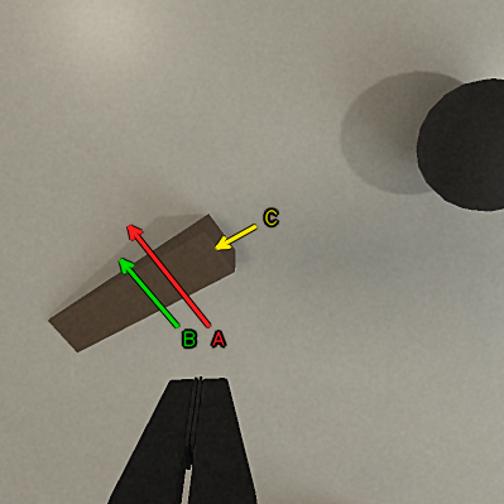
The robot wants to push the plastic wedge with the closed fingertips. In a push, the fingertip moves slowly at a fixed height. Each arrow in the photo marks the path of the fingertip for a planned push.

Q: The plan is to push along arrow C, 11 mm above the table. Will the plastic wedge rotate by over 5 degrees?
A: No

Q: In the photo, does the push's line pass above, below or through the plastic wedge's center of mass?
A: Through it

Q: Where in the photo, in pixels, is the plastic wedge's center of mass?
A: (159, 278)

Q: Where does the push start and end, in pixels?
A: From (254, 226) to (218, 247)
